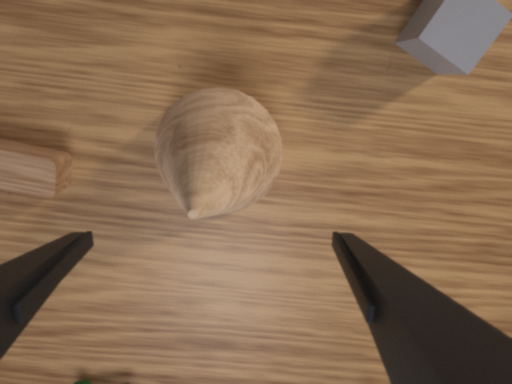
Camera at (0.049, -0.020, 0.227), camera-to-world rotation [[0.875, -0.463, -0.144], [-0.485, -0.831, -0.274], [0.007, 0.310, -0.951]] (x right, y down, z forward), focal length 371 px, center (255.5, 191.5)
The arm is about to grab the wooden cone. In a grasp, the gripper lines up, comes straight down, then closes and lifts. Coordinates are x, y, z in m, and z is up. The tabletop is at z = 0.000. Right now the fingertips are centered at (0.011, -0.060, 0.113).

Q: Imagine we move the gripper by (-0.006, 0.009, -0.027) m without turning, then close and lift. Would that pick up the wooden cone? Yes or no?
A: Yes

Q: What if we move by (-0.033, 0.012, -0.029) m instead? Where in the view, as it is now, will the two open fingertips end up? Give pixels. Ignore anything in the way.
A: (41, 220) and (234, 221)

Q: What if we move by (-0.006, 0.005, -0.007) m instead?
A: (80, 226) and (306, 226)
